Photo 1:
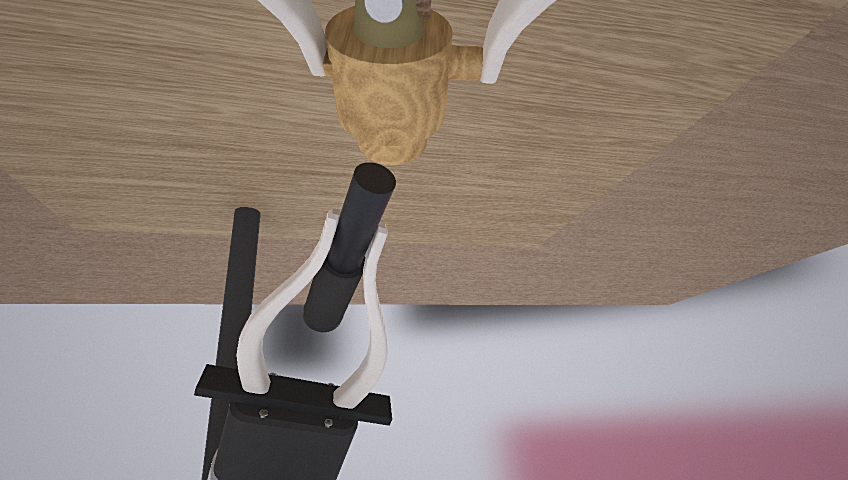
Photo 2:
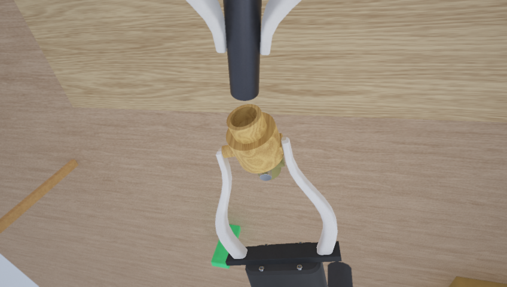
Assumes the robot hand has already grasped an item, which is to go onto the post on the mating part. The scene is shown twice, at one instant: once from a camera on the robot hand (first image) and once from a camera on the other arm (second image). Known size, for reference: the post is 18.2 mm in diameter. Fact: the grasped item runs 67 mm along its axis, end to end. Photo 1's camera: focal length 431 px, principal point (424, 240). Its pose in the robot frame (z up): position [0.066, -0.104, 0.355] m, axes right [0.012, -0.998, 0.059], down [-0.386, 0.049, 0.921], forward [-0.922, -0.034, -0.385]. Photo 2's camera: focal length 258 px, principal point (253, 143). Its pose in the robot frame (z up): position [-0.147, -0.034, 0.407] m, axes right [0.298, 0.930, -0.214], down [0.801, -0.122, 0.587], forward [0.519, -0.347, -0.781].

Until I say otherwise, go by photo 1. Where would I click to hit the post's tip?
(375, 177)
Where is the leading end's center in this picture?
(392, 142)
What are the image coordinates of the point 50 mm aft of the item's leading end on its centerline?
(388, 5)
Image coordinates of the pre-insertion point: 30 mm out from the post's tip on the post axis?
(397, 121)
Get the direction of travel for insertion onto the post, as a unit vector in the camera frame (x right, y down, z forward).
[-0.35, 0.59, 0.73]
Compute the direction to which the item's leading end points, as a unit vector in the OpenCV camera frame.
[-0.03, 0.61, 0.79]
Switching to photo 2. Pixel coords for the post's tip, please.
(244, 91)
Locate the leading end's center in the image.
(243, 116)
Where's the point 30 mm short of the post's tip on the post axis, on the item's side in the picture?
(245, 123)
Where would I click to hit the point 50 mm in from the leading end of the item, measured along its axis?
(263, 158)
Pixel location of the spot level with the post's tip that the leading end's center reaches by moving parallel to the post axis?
(242, 92)
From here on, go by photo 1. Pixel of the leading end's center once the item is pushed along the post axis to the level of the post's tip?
(377, 181)
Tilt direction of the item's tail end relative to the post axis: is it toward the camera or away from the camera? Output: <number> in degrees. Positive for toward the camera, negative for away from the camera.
5
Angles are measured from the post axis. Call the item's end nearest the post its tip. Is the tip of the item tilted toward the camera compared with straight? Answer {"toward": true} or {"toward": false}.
{"toward": false}
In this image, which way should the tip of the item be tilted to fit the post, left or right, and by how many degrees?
Left, 18 degrees
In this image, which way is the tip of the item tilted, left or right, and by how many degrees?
Right, 18 degrees
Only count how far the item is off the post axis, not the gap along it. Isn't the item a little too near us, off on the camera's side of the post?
Yes
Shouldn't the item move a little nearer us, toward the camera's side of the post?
No
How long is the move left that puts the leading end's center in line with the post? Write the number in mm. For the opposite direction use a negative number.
1.3
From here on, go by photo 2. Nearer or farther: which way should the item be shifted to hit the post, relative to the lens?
Farther
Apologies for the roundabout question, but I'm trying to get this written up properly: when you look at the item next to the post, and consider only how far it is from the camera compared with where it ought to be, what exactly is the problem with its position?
It's too close to the camera
